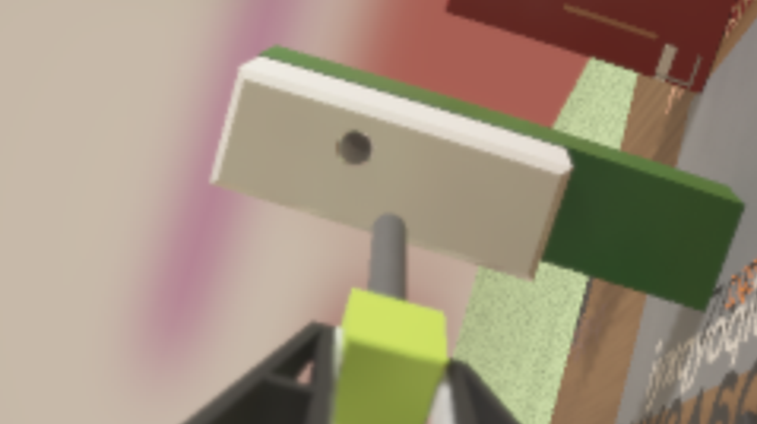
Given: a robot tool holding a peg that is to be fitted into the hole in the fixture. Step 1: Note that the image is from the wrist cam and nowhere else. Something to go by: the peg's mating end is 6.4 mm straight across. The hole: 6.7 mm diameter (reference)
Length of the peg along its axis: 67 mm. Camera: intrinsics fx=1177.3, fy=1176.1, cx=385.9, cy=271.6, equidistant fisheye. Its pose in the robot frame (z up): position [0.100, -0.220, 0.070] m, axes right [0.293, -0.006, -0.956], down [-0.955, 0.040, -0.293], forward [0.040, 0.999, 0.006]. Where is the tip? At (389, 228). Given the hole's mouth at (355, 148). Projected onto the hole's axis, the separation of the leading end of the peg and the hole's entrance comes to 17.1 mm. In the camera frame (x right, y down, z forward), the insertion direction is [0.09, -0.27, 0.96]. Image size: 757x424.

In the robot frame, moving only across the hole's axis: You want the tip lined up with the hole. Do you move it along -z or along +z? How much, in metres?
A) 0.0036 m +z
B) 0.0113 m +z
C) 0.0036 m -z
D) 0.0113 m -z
B
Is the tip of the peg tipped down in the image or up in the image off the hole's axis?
up
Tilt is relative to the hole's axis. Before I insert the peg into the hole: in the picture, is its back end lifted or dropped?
Dropped
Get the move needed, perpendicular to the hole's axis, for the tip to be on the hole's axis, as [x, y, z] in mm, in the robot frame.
[8.7, -3.0, 11.3]
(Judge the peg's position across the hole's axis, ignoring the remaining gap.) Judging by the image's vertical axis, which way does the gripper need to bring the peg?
Up
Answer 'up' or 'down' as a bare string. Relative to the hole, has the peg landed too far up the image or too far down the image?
down
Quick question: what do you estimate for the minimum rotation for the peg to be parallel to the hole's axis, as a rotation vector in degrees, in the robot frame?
[-5, 2, 4]
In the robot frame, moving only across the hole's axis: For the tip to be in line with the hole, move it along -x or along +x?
+x
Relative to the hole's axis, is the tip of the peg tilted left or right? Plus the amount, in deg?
4° left
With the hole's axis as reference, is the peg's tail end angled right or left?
right
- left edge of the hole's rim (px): (338, 148)
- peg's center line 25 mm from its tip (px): (387, 277)
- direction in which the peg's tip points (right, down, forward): [0.01, -0.37, 0.93]
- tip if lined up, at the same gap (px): (344, 164)
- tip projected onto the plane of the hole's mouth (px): (396, 208)
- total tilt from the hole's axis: 7°
